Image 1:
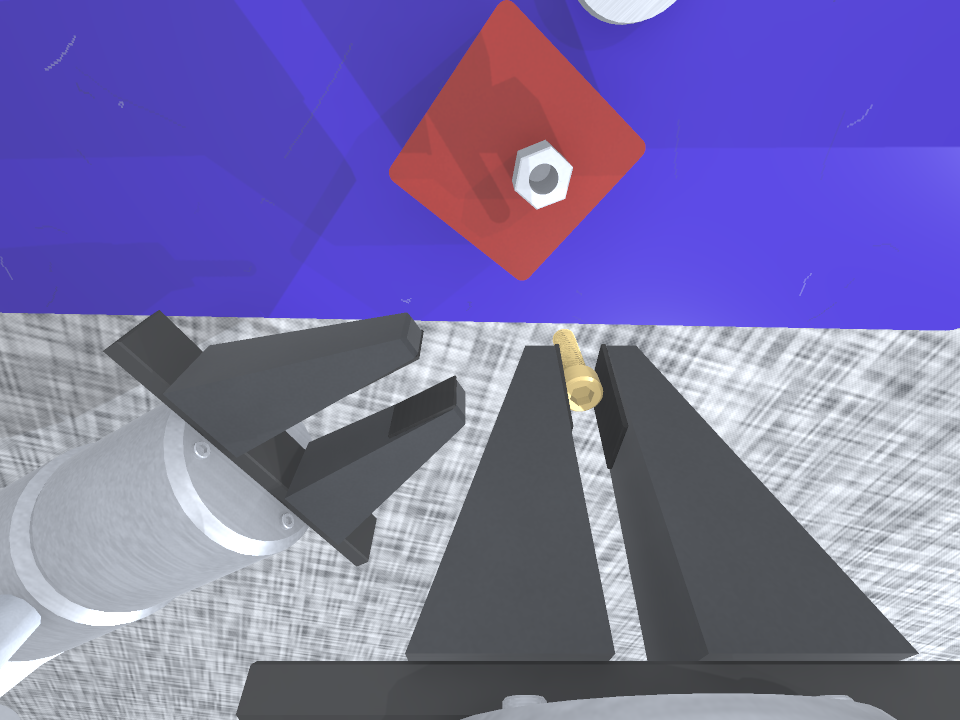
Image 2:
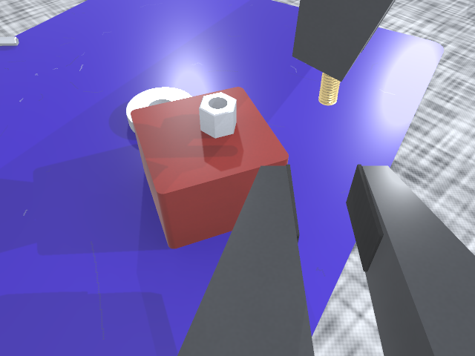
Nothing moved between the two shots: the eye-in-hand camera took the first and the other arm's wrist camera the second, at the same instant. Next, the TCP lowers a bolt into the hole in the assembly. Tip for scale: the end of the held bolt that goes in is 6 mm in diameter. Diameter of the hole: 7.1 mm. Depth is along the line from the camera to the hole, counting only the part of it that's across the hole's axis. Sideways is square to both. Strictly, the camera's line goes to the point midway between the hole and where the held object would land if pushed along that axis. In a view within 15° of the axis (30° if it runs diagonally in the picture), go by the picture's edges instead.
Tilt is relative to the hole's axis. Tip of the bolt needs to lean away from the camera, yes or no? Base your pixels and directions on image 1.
No
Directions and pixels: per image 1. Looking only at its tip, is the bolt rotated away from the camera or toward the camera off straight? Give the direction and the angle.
Away from the camera, 2°
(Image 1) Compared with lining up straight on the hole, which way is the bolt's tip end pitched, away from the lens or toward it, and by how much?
Away from the lens, 2°
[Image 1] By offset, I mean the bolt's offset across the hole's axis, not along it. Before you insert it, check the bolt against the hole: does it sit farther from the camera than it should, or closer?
Farther
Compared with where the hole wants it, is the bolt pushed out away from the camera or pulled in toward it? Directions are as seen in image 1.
Pushed out
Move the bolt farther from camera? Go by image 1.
No
